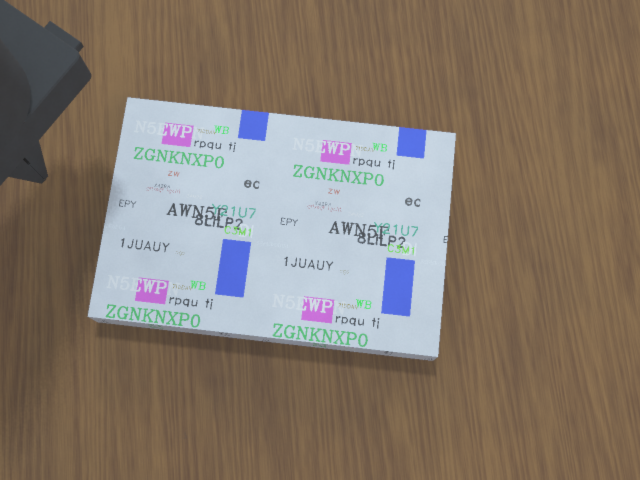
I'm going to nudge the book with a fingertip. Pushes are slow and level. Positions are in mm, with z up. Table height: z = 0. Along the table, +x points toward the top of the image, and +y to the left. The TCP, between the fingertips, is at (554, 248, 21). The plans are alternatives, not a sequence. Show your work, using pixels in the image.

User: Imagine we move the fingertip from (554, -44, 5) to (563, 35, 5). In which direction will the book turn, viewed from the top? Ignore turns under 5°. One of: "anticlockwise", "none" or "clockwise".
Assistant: Center of mass: (277, 227)
Path: (503, 186) to (380, 172)
Looking along the push, its line passes 45 mm right of the center of mass.
Pushing on the right turns it counterclockwise.
Answer: anticlockwise

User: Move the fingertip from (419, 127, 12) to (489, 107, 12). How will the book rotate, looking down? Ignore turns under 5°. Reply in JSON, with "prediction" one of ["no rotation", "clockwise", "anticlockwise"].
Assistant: Center of mass: (277, 227)
Path: (232, 399) to (267, 283)
Looking along the push, its line passes 4 mm right of the center of mass.
That leaves almost no lever to turn it.
Answer: {"prediction": "no rotation"}
